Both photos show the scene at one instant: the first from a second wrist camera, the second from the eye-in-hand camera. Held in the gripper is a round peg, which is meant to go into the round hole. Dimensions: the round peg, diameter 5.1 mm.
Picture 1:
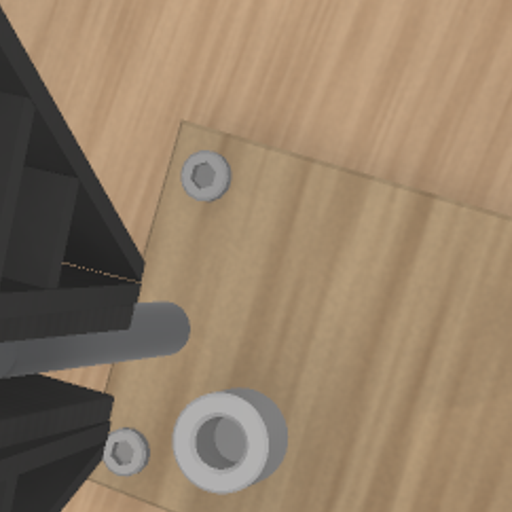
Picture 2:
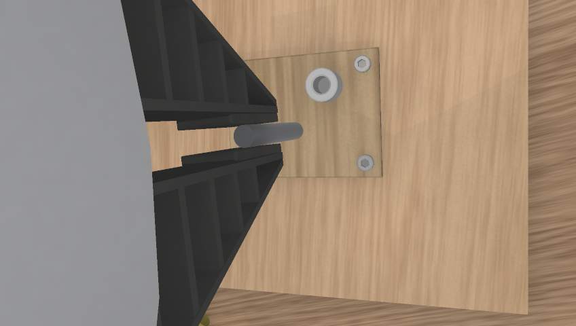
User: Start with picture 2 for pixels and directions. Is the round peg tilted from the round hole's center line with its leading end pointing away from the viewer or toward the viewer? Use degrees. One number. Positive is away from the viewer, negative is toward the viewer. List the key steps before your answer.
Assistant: Leading end at (294, 130)
30 mm back along its center line: (253, 135)
If it were straight, that would be at (253, 135)
The difference has a component of 0.0 px toward the viewer
At about 4.01 px/mm, that's 0.0 / 4.01 = 0.0 mm
Its rear end leans asin(0.0 / 30) = 0° that way
=> 0
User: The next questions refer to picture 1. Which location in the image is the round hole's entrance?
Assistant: (218, 443)
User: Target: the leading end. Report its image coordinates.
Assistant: (164, 328)
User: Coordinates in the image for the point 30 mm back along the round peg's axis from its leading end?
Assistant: (18, 341)
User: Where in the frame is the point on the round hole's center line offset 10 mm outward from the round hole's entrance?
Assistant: (188, 453)
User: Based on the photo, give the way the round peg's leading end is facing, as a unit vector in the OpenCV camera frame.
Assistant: [0.37, -0.10, 0.92]
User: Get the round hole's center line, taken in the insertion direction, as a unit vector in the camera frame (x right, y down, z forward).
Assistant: [0.37, -0.10, 0.92]
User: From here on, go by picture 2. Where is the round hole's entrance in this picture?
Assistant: (320, 84)
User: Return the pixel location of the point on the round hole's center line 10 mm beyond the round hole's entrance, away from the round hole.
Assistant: (312, 82)
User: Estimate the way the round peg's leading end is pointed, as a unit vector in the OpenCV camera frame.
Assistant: [0.33, -0.10, 0.94]
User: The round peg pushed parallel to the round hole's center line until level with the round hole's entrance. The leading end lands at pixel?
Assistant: (321, 127)
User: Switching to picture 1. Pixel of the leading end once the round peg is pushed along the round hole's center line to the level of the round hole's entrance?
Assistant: (259, 320)
